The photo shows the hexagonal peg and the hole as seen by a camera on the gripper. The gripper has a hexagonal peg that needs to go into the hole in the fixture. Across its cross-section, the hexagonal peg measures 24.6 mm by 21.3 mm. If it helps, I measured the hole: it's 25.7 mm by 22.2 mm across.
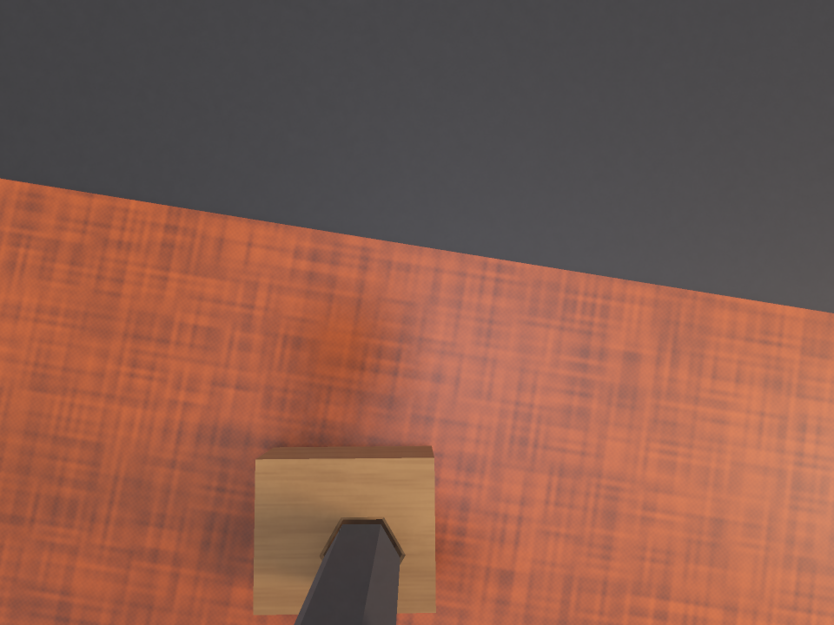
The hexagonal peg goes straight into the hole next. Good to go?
Yes. It's lined up and straight, so push it straight in.
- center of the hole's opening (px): (362, 555)
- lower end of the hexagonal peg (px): (361, 558)
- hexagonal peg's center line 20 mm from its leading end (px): (355, 583)
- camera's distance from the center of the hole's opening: 20.0 cm
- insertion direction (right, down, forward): [-0.01, 0.08, 1.00]
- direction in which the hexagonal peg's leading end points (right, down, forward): [-0.01, 0.08, 1.00]
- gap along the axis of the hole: 2.9 mm
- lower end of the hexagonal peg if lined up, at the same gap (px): (361, 558)
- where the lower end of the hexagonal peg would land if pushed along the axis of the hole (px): (362, 555)
